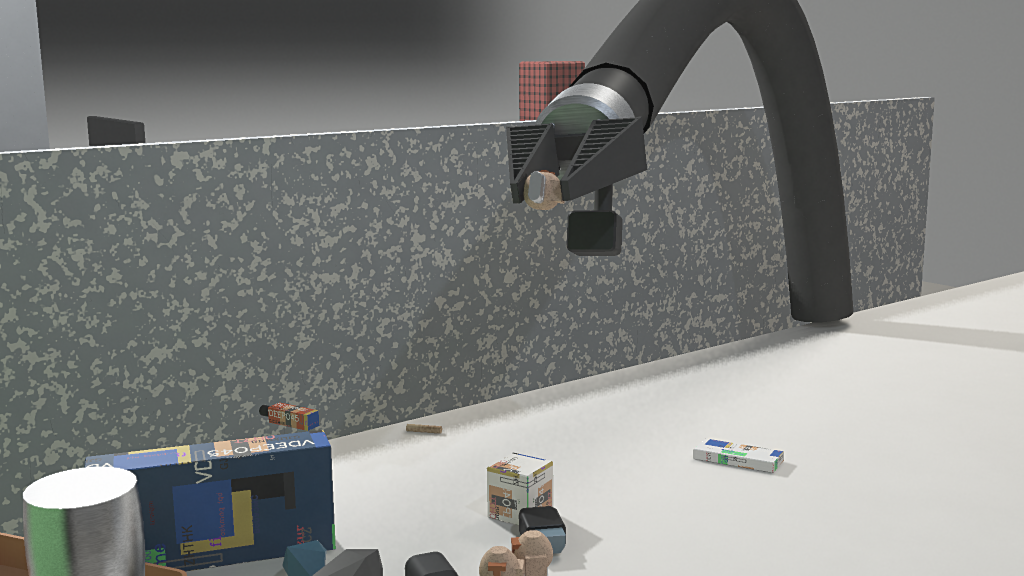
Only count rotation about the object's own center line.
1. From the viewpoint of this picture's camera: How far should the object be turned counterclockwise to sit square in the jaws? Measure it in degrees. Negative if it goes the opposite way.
7
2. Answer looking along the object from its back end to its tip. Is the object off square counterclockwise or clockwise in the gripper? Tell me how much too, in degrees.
counterclockwise, 7°
